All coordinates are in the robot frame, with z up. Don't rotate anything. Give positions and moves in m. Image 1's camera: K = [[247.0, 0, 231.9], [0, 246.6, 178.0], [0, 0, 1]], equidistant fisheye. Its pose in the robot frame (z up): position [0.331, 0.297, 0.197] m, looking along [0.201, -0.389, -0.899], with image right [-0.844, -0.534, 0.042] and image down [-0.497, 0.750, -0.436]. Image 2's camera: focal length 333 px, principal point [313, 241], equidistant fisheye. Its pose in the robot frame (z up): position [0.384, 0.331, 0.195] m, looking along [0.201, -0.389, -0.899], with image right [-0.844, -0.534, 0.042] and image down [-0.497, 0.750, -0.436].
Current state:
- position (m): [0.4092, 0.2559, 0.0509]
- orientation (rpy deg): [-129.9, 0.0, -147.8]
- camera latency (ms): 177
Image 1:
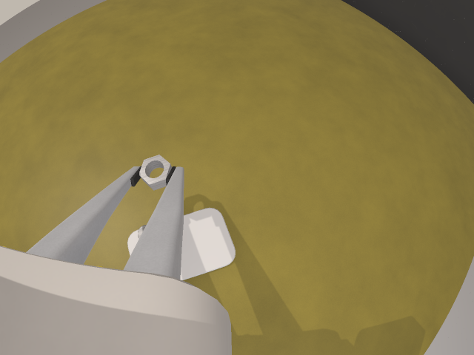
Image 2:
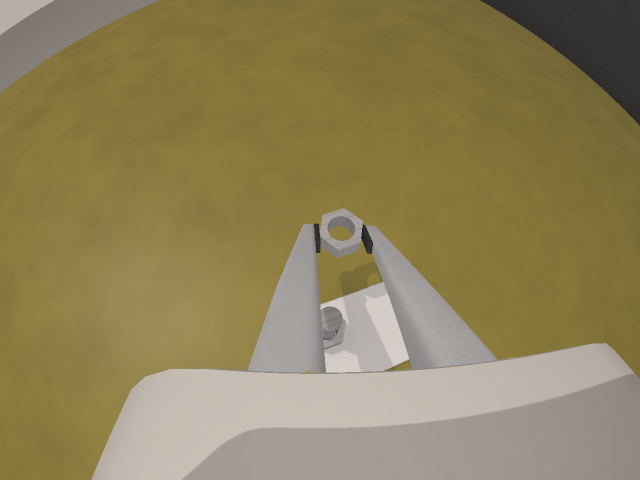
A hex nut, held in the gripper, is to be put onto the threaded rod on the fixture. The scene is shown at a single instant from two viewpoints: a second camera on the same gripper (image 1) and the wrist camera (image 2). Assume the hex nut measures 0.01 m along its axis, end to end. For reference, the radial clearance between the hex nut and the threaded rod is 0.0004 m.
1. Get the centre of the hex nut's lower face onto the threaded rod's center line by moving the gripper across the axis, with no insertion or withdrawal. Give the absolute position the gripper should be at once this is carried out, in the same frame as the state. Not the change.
[0.3925, 0.2918, 0.0509]
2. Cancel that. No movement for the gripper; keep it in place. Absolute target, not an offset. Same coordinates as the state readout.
[0.4092, 0.2559, 0.0509]
